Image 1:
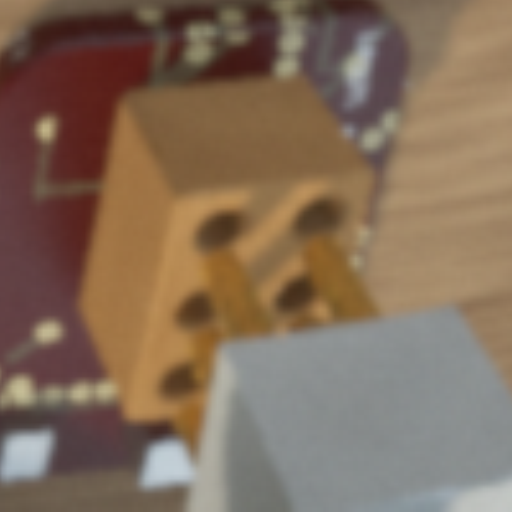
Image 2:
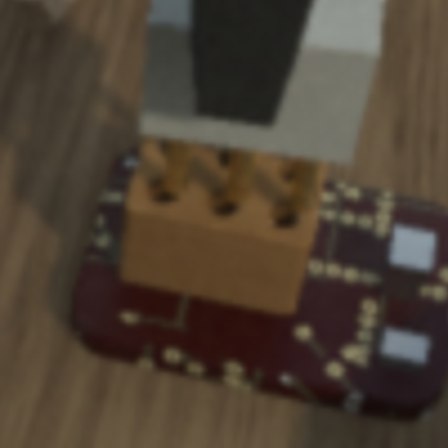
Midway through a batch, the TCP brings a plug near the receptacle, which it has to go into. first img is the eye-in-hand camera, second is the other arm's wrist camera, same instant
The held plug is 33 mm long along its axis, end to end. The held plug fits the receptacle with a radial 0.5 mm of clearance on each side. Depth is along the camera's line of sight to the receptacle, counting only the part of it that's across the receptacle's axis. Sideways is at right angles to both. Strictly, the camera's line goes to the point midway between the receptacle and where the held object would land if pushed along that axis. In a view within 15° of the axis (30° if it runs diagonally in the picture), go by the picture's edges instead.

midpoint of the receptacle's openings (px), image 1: [252, 303]
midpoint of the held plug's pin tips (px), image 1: [256, 336]
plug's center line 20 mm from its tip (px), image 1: [333, 499]
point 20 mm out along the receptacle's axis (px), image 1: [343, 465]
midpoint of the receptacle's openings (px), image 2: [228, 179]
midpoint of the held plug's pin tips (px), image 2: [242, 170]
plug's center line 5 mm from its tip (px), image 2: [245, 145]
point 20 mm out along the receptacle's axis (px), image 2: [248, 68]
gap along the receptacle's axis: 2.4 mm
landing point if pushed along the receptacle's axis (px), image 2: [239, 182]
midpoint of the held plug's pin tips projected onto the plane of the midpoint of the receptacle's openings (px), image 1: [246, 318]

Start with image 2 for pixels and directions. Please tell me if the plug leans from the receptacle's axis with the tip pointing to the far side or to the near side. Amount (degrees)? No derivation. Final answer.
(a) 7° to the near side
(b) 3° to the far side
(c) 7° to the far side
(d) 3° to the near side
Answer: b

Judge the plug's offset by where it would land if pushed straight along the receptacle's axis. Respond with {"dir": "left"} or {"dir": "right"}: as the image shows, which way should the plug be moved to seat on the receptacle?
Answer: {"dir": "left"}

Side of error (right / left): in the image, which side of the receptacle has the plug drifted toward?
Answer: Right

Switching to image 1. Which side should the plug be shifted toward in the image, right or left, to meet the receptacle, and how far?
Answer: Right, 0.9 mm

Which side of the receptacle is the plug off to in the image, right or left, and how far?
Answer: Left, 0.9 mm
